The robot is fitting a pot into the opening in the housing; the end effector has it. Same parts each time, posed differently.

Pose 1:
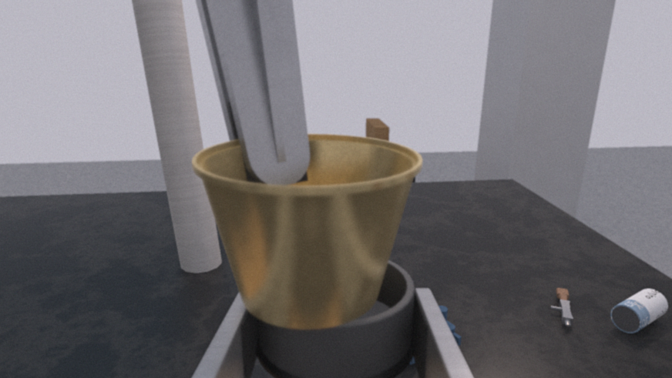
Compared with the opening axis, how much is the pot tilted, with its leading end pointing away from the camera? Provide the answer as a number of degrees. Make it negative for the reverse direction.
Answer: 1
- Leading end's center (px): (310, 289)
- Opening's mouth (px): (335, 281)

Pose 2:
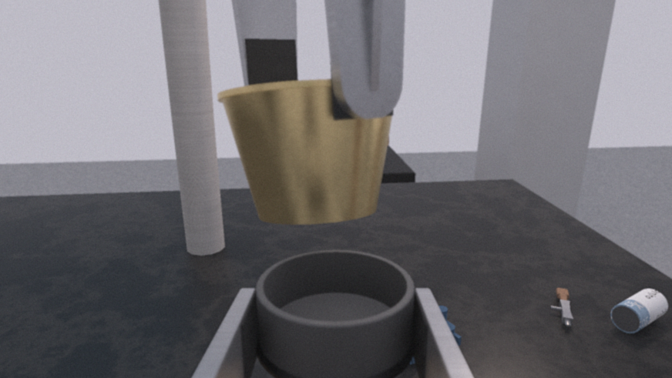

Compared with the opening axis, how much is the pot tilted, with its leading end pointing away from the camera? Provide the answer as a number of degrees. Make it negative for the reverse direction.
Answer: -10
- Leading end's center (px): (318, 212)
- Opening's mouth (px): (335, 281)

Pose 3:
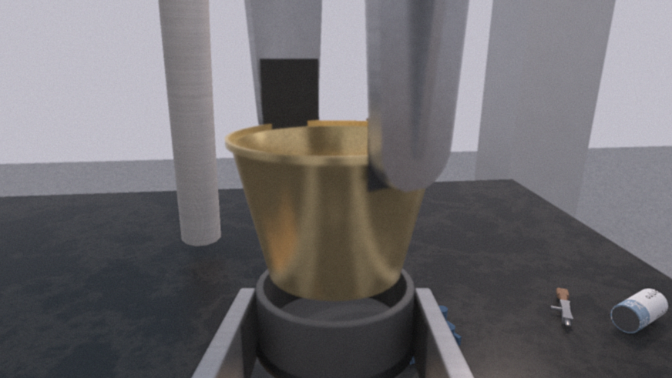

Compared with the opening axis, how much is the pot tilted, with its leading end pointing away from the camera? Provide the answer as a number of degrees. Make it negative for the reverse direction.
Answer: 0
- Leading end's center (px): (335, 267)
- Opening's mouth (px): (335, 281)

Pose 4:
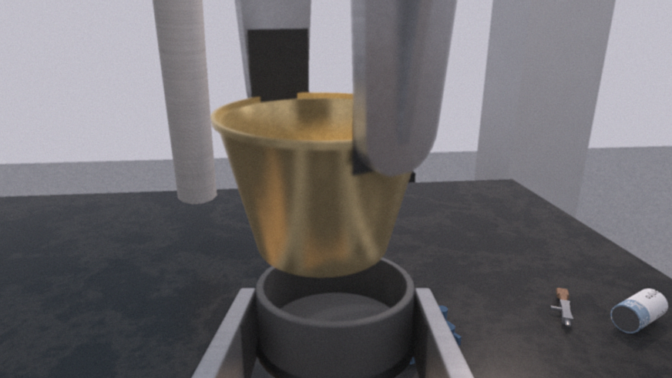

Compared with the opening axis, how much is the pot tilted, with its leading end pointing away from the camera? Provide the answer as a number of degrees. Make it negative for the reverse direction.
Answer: 6
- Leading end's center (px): (323, 241)
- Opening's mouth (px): (335, 281)

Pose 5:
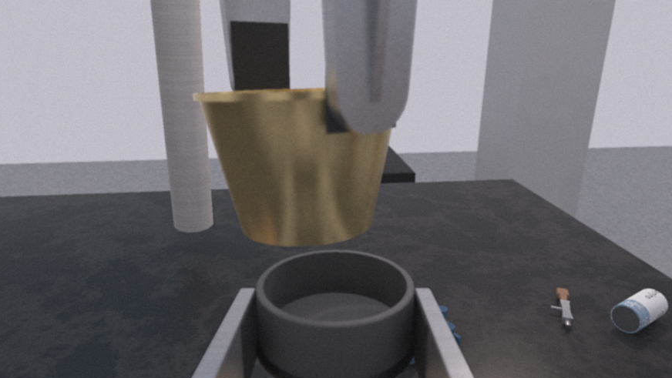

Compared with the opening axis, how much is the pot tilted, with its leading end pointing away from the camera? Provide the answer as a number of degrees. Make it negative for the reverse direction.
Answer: -3
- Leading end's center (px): (307, 223)
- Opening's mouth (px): (335, 281)

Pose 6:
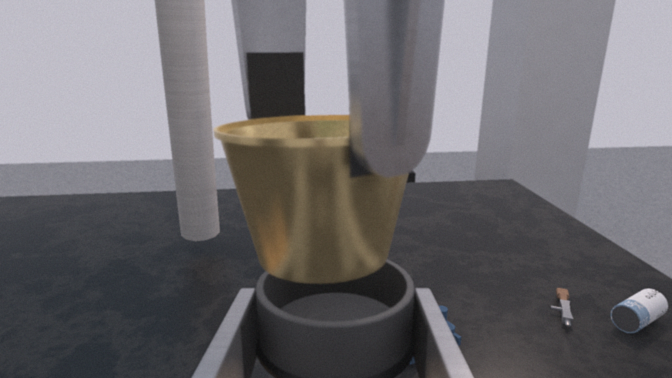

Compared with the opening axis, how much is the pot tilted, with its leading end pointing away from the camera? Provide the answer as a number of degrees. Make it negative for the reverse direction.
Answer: -2
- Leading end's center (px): (323, 254)
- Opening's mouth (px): (335, 281)

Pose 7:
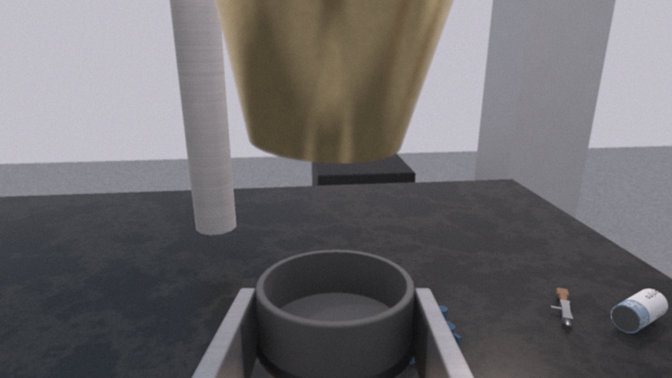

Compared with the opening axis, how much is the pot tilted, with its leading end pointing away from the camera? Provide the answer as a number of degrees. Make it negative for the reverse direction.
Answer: 5
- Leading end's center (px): (325, 139)
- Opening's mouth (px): (335, 281)

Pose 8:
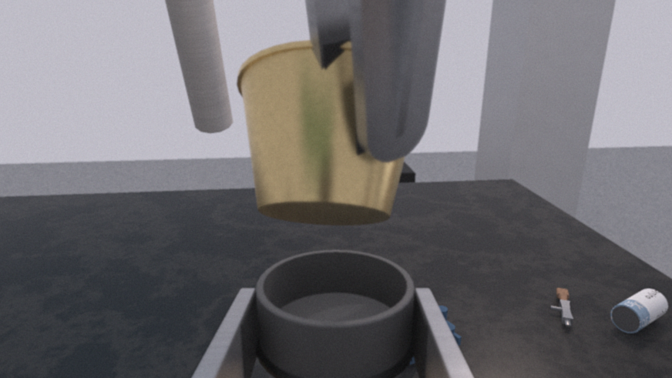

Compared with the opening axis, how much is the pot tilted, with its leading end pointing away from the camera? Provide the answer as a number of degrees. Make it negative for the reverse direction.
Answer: -30
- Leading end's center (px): (324, 215)
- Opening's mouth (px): (335, 281)
